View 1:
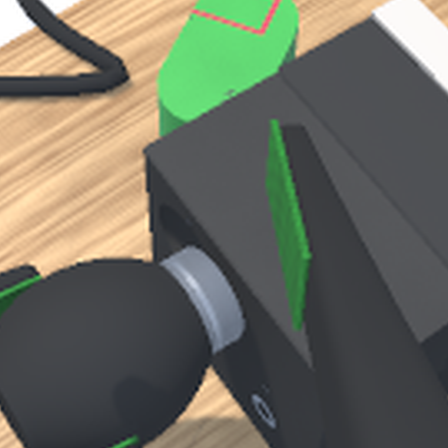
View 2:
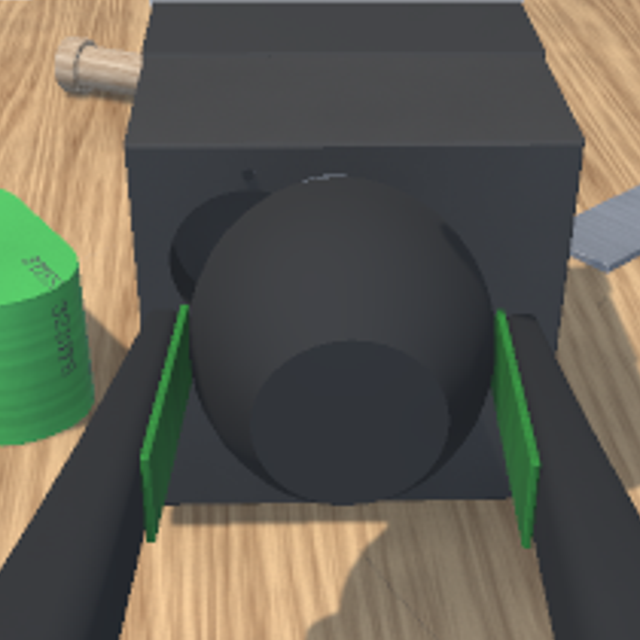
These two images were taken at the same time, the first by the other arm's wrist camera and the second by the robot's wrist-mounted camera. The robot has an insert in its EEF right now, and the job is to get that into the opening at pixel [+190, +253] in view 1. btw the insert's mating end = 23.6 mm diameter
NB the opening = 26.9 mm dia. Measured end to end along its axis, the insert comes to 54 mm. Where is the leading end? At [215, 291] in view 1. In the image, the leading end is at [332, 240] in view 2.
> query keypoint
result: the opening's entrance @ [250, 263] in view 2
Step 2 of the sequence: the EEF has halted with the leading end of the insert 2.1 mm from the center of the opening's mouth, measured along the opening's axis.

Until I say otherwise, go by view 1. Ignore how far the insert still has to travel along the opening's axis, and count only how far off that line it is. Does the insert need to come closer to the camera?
No.
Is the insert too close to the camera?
Yes.
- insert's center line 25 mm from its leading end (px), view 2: [339, 314]
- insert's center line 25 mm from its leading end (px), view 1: [121, 346]
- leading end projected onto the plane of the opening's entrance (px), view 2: [331, 234]
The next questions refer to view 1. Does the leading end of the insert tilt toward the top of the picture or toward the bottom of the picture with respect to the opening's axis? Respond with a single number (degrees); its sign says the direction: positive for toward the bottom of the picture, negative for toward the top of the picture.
1.0
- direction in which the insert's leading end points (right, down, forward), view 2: [-0.04, -0.54, 0.84]
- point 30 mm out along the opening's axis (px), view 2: [247, 365]
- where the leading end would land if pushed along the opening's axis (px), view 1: [222, 286]
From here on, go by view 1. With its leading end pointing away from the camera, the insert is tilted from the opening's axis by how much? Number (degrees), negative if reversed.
2.7
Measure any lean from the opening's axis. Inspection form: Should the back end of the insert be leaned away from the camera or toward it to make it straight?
The back end should be leaned 2.7° away from the camera.
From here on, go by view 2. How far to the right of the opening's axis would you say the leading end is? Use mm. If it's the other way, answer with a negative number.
13
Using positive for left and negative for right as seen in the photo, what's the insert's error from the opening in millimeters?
-13 mm
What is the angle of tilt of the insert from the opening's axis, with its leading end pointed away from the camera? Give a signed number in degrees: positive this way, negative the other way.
2.8
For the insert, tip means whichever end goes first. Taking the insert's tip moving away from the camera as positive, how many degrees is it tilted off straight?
2.8°
